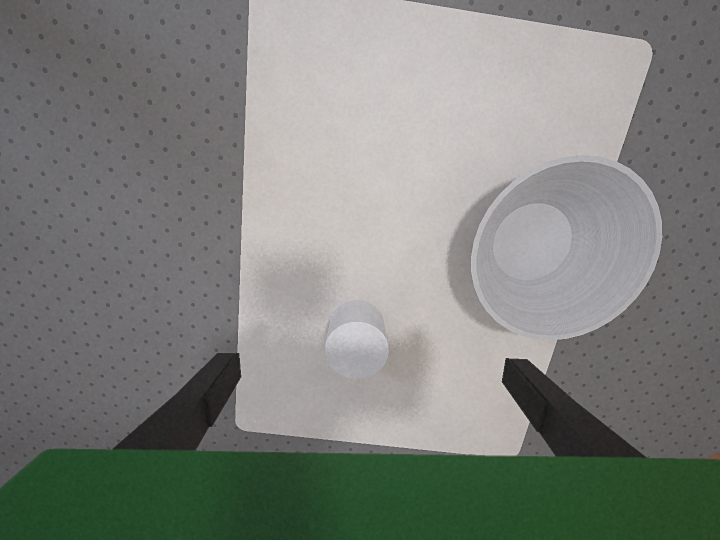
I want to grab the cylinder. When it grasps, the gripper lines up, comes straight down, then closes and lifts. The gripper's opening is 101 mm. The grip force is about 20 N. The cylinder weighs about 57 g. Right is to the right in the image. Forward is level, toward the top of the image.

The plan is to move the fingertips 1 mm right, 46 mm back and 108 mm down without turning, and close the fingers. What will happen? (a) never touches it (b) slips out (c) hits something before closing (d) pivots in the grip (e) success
e
